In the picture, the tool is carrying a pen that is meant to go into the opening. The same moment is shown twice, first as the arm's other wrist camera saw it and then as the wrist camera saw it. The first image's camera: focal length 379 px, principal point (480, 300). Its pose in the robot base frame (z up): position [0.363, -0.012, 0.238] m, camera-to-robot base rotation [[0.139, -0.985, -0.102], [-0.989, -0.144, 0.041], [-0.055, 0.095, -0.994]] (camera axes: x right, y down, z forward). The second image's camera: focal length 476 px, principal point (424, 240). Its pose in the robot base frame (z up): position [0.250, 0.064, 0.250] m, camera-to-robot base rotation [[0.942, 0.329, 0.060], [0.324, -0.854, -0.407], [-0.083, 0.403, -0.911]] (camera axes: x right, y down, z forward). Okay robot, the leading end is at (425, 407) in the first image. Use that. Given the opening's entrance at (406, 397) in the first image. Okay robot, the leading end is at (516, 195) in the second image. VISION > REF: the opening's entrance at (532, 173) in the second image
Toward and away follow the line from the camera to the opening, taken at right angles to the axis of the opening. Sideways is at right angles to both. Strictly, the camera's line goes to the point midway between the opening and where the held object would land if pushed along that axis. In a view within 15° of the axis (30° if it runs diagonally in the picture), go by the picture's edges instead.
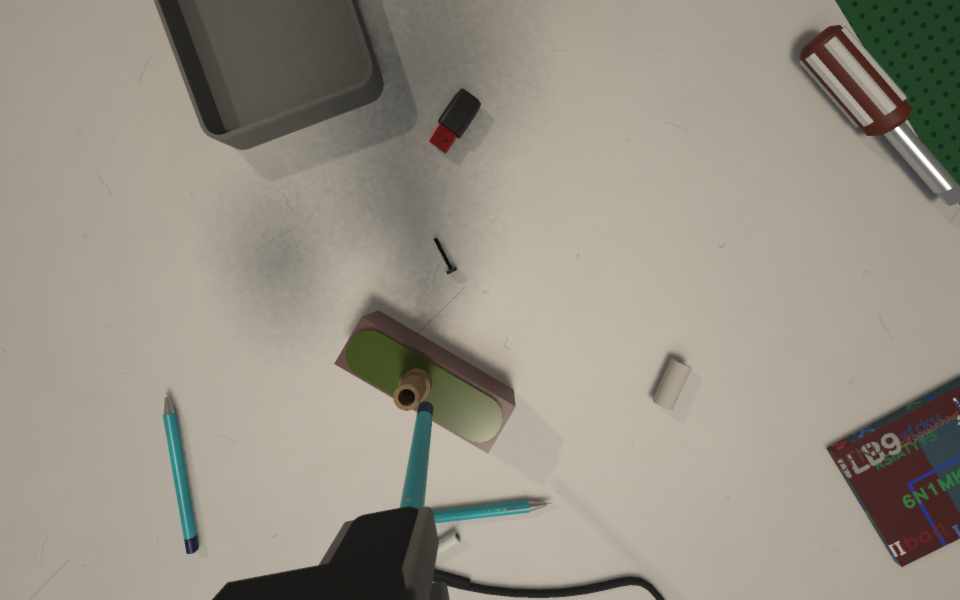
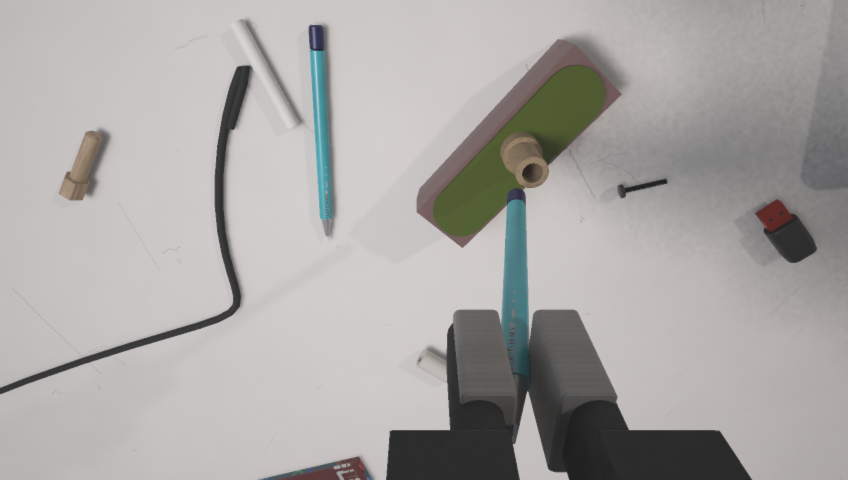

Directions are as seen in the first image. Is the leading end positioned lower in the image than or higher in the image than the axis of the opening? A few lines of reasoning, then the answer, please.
Leading end at (425, 407), opening at (406, 397)
Gap along the axis ≈ 2.2 mm
Pushed straight in, it lands at (426, 406)
Its miss has a component of 8.8 px down in the image
Scale that way ≈ 2.08 px/mm
Offset = 8.8 / 2.08 = 4.2 mm
=> lower

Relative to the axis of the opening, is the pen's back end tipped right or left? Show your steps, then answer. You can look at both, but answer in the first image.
Leading end at (425, 407)
50 mm back along its center line: (417, 470)
If it were straight, that would be at (404, 449)
The difference has a component of 11.8 px right
At about 2.91 px/mm, that's 11.8 / 2.91 = 4.1 mm
Its back end leans asin(4.1 / 50) = 5° that way, so its leading end points left
=> right

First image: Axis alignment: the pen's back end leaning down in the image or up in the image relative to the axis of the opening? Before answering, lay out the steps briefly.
Leading end at (425, 407)
50 mm back along its center line: (417, 470)
If it were straight, that would be at (404, 449)
The difference has a component of 22.9 px down in the image
At about 2.91 px/mm, that's 22.9 / 2.91 = 7.9 mm
Its back end leans asin(7.9 / 50) = 9° that way, so its leading end points up in the image
=> down

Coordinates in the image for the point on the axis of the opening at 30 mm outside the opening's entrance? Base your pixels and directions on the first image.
(392, 416)

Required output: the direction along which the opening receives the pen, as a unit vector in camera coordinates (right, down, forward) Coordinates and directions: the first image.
[0.00, 0.00, 1.00]

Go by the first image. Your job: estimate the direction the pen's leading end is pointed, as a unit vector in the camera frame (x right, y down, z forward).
[-0.08, -0.16, 0.98]

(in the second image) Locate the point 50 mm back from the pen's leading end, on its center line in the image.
(515, 263)

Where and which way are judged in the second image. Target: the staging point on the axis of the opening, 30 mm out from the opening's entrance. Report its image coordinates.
(550, 203)

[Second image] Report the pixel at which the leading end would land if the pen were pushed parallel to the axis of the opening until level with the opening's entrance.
(515, 193)
